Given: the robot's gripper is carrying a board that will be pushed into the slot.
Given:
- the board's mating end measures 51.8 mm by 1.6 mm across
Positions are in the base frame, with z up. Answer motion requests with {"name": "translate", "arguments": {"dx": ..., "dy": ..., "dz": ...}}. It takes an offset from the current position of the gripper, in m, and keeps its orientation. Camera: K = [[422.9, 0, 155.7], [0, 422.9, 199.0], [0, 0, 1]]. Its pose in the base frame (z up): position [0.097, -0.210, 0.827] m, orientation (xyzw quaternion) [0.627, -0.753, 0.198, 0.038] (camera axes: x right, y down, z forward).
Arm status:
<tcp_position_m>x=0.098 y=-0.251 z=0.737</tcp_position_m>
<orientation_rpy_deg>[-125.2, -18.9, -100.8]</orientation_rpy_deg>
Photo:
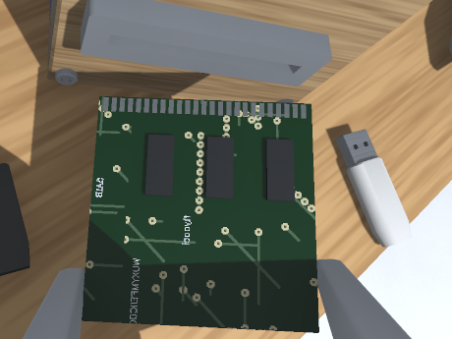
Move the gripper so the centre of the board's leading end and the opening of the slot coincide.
{"name": "translate", "arguments": {"dx": 0.014, "dy": -0.006, "dz": -0.003}}
